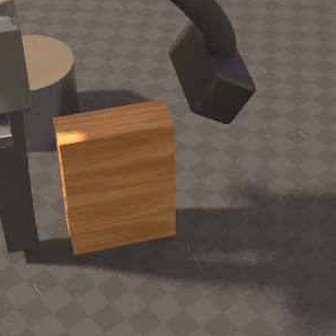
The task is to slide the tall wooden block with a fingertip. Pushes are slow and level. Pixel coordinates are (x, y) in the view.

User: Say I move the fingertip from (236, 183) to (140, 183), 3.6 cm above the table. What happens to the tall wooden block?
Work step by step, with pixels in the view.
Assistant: In the view, it goes mostly left.
The center of mass is at (117, 179).
The push's line passes through the center of mass.
Pushing left, through the center of mass, slides it with almost no turn.
Answer: It slides along with almost no turn.
